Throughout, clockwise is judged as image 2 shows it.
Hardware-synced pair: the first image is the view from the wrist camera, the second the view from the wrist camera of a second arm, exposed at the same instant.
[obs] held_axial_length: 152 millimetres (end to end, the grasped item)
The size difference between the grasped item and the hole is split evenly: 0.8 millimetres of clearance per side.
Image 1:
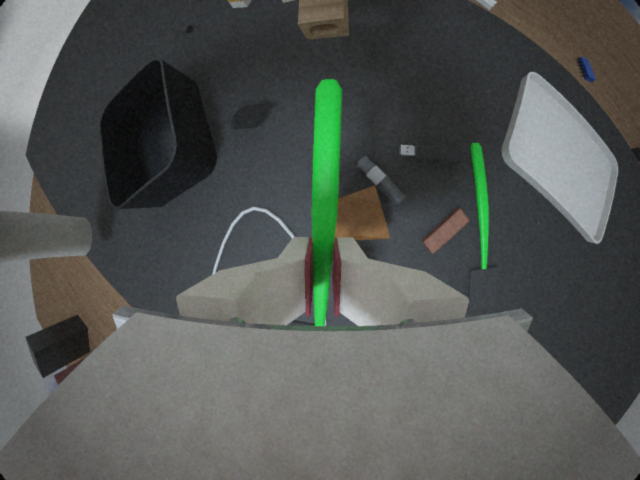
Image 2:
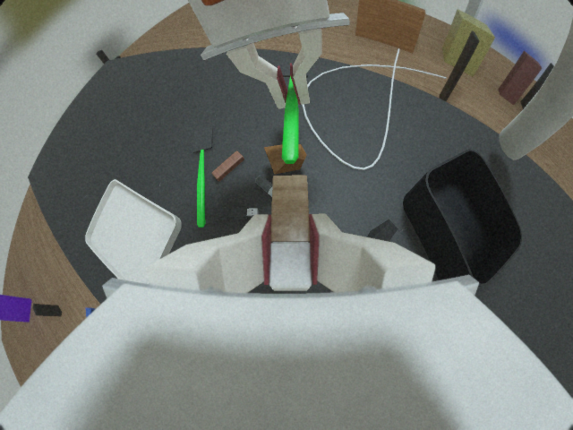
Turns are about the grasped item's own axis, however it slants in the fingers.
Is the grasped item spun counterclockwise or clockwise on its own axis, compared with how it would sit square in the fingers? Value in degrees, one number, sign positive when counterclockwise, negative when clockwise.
-13
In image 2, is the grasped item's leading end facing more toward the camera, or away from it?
Toward
